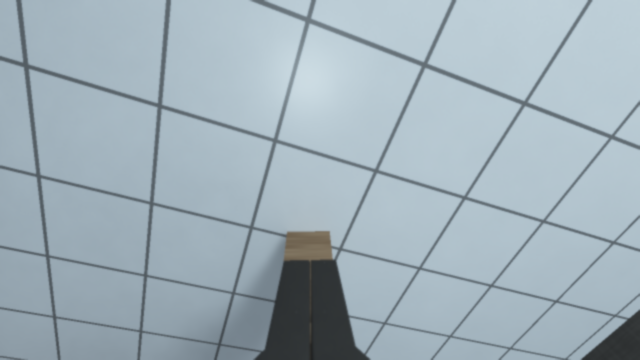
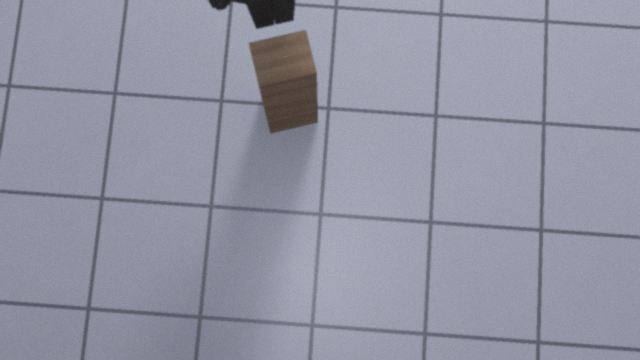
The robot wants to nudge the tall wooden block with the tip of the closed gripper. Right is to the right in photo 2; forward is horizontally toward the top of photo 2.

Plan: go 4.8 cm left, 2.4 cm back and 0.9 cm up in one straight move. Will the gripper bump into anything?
No
